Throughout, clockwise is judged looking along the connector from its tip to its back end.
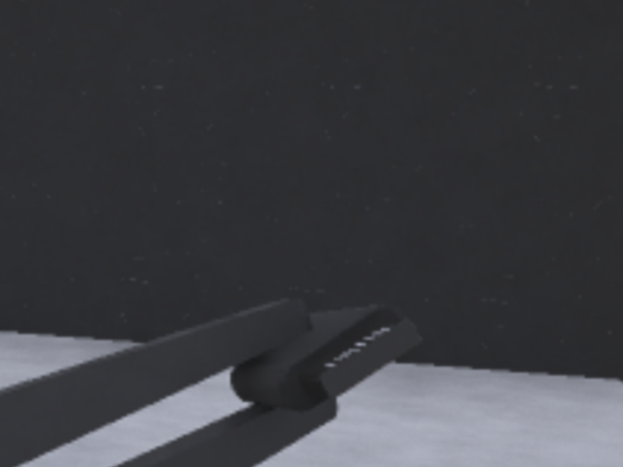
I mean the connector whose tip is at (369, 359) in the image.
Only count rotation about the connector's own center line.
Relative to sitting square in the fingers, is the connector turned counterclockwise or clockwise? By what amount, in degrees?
10 degrees counterclockwise
